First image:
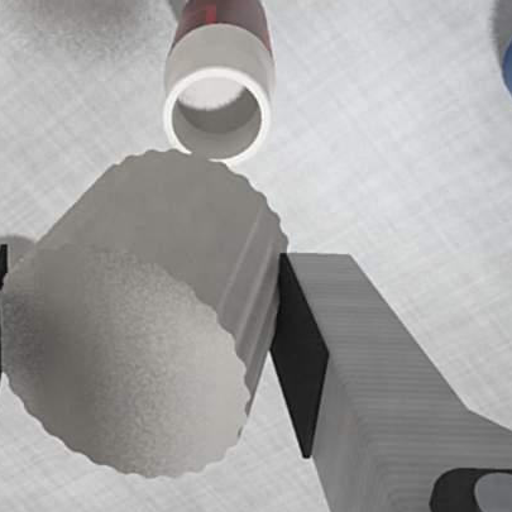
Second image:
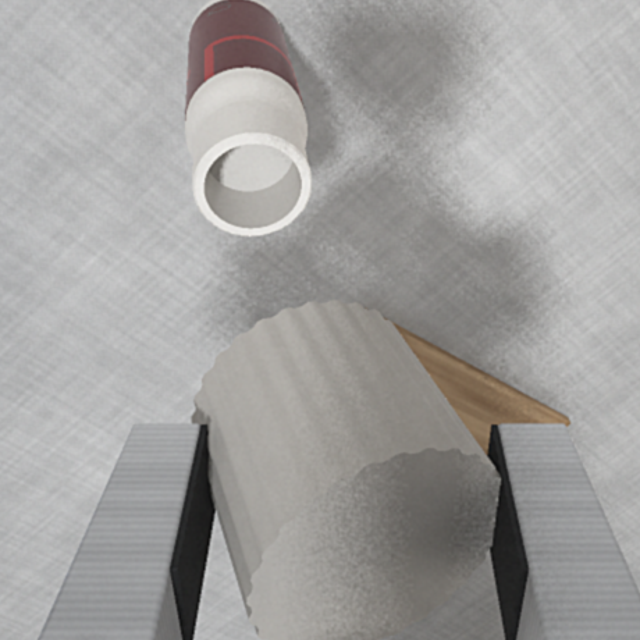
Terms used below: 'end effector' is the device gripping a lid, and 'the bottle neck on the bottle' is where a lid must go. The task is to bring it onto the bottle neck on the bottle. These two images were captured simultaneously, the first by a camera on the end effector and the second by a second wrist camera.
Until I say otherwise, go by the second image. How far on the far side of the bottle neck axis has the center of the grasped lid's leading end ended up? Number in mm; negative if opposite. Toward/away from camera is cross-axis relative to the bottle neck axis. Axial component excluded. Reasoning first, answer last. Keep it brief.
The second image: leading end at [304, 394], bottle neck at [253, 187]
The first image: leading end at [180, 248], bottle neck at [216, 119]
Let g be the gap along the axis, d the offset away from the second image's camera, and s the offset to the right in the second image
s ≈ 2.8 mm
In the second image it looks 22.4 mm out along the axis: 0.5 g + 0.87 d - 0.02 s = 22.4
In the first image it looks 14.6 mm out along the axis: 0.36 g - 0.93 d + 0.04 s = 14.6
Solving: g = 43.0 mm, d = 1.1 mm
Answer: 1.1

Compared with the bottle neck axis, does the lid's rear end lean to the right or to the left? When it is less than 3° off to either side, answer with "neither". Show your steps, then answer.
Leading end at [304, 394]
20 mm back along its center line: [382, 552]
If it were straight, that would be at [331, 567]
The difference has a component of 53.2 px to the right
At about 11.87 px/mm, that's 53.2 / 11.87 = 4.5 mm
Its rear end leans asin(4.5 / 20) = 13° that way, so its leading end points to the left
Answer: Right

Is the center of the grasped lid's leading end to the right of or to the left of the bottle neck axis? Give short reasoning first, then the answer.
Leading end at [304, 394], bottle neck at [253, 187]
Gap along the axis ≈ 43.1 mm
Pushed straight on, it lands at [272, 191]
Its miss has a component of 18.5 px to the right
Scale that way ≈ 6.53 px/mm
Offset = 18.5 / 6.53 = 2.8 mm
Answer: Right
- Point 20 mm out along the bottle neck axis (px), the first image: [212, 170]
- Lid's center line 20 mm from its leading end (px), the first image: [112, 363]
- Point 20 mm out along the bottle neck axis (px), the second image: [261, 262]
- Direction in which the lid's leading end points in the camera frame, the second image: [-0.38, -0.44, 0.82]
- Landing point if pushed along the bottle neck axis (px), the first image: [199, 111]

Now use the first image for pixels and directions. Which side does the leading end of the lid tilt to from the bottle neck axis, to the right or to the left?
Right
